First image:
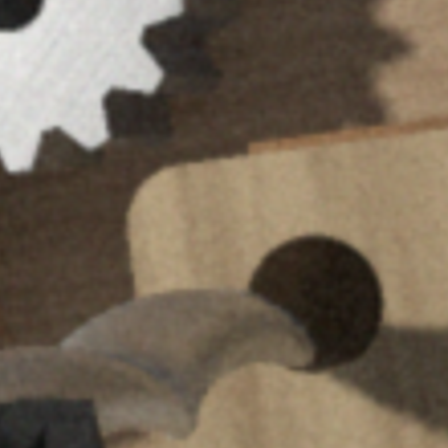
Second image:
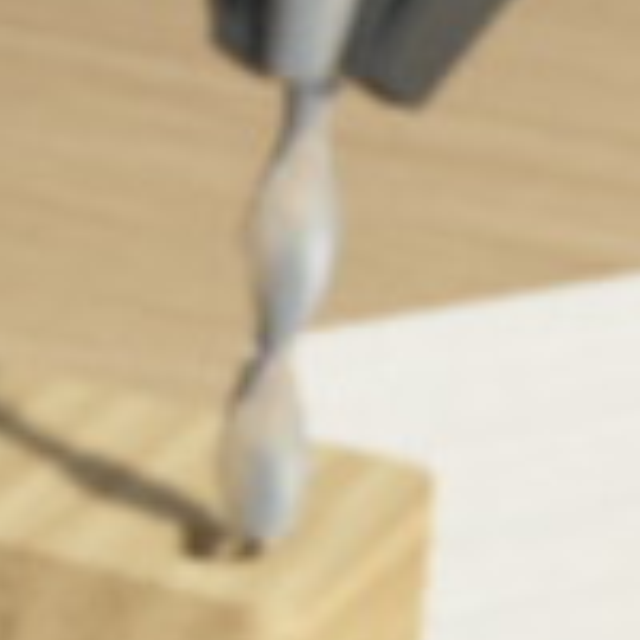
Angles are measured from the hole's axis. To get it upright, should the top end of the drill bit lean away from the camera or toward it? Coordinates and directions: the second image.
toward
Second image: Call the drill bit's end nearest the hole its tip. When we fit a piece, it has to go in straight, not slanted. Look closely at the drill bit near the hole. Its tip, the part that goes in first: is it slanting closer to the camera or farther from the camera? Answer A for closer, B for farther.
A
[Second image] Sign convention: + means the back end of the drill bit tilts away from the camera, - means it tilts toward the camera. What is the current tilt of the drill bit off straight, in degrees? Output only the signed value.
+1.6
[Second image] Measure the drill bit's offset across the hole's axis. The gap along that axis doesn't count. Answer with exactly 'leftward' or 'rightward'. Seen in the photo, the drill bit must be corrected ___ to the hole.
leftward
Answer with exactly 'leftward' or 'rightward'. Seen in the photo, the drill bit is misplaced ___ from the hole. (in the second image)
rightward
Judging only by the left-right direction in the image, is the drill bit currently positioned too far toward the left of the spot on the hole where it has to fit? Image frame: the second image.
No
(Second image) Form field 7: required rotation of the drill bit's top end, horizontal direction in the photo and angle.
Left, 2.8°
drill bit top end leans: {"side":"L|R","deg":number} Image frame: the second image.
{"side":"R","deg":2.8}
